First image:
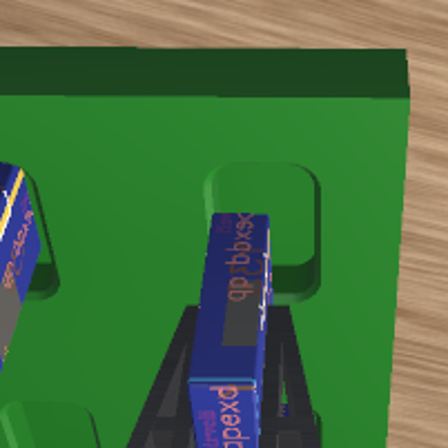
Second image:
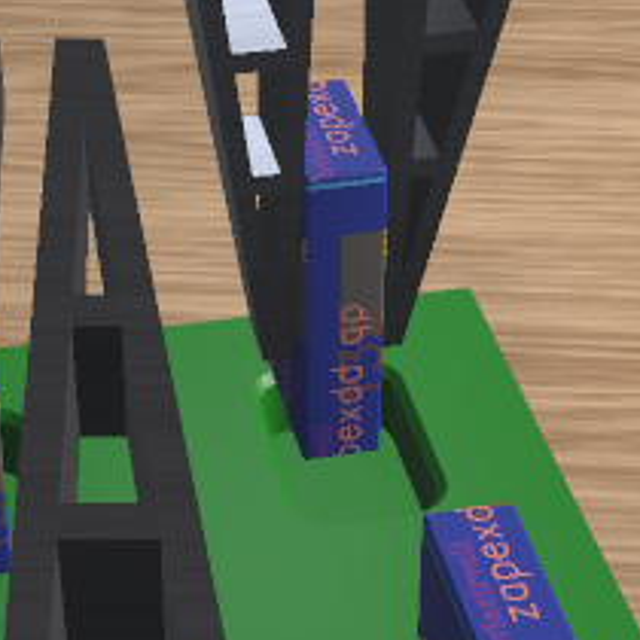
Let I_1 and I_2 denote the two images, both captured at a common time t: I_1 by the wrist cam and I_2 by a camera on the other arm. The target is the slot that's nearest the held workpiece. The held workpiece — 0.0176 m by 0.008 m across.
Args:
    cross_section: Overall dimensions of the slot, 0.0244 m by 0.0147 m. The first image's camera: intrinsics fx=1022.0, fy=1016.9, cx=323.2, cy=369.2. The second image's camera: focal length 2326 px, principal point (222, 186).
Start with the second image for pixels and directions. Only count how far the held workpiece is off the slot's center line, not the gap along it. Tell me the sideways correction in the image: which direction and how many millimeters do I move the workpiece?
Right, 3 mm
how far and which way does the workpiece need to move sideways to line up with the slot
3 mm right
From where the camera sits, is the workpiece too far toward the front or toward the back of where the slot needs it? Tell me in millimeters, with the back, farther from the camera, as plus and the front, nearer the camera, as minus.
-1 mm
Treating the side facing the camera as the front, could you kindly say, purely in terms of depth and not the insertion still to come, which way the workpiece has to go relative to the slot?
Toward the back
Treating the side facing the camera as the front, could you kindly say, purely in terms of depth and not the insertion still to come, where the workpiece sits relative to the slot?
In front of it
